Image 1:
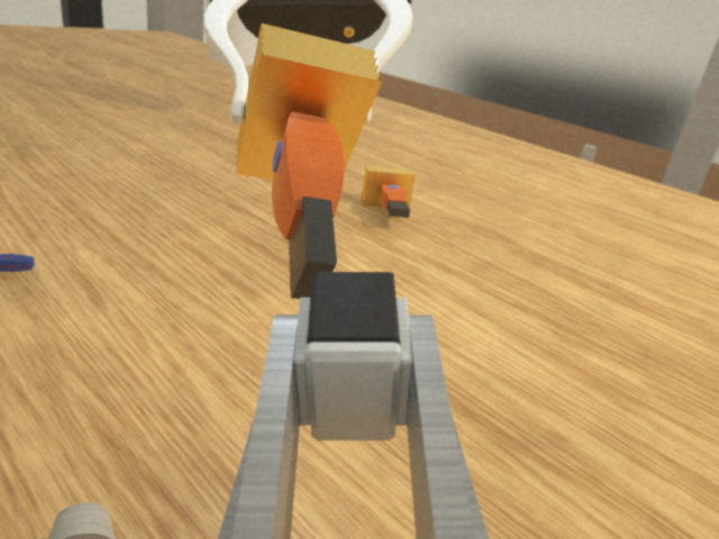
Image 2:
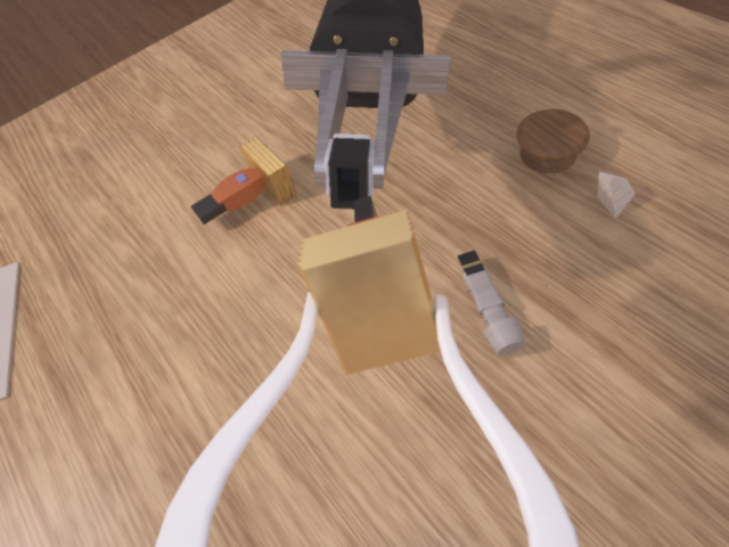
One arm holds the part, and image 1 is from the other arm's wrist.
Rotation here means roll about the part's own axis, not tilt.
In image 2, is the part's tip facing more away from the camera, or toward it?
Away
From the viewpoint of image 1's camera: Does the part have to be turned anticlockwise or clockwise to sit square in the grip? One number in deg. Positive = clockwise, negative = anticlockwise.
-18
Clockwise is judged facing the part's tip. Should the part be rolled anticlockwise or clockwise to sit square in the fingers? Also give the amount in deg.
18° anticlockwise
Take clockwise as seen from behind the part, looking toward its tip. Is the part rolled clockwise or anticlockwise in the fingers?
Anticlockwise
